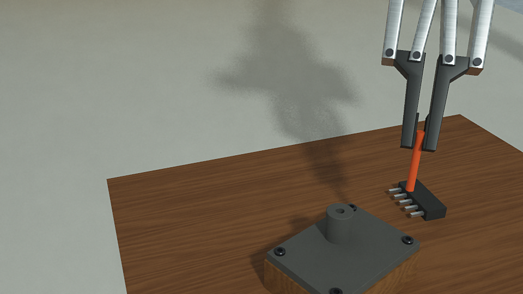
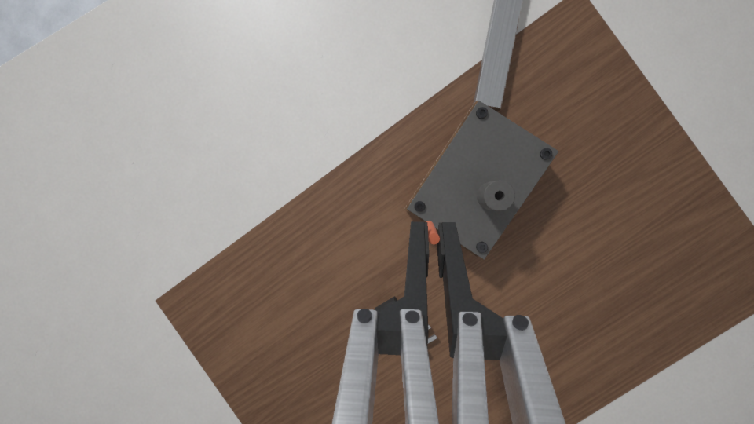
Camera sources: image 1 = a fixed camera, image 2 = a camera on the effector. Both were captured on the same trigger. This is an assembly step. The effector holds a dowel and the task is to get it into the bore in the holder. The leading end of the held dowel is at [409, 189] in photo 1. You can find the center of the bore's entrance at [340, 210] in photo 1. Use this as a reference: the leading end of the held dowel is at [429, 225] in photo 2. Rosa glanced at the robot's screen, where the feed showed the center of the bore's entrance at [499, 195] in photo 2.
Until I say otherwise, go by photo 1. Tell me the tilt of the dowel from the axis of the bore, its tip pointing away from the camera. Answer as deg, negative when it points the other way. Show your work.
If it were straight, the dowel would be seen about 57° from end-on
It's seen about 61° from end-on
Its tail end leans 61 - 57 = 4° further from the camera, so its tip points nearer to the camera
=> -4
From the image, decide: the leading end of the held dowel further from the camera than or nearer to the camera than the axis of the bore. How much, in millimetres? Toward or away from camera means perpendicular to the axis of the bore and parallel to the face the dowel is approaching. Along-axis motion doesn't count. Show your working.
Photo 1: tip at [409, 189], bore at [340, 210]
Photo 2: tip at [429, 225], bore at [499, 195]
Let g be the gap along the axis, d the offset away from photo 1's camera, and s the offset to the right in photo 1
s ≈ 38.5 mm
In photo 1 it looks 17.0 mm out along the axis: 0.81 g + 0.59 d - 0.05 s = 17.0
In photo 2 it looks 14.5 mm across the axis (down is positive): 1.0 d - 0.02 s = 14.5
Solving: g = 12.2 mm, d = 15.3 mm
=> Further, 15.3 mm
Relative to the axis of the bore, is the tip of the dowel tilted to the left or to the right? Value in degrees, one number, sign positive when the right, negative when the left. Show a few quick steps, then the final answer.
Tip at [409, 189]
30 mm back along its center line: [418, 144]
If it were straight, that would be at [417, 145]
The difference has a component of 1.1 px to the right
At about 1.84 px/mm, that's 1.1 / 1.84 = 0.6 mm
Its tail end leans asin(0.6 / 30) = 1° that way, so its tip points to the left
=> -1
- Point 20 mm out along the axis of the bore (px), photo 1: [342, 182]
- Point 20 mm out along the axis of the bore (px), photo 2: [510, 195]
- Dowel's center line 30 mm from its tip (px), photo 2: [432, 235]
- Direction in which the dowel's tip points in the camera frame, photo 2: [0.09, -0.11, 0.99]
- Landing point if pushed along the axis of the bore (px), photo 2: [427, 223]
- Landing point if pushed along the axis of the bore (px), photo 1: [406, 206]
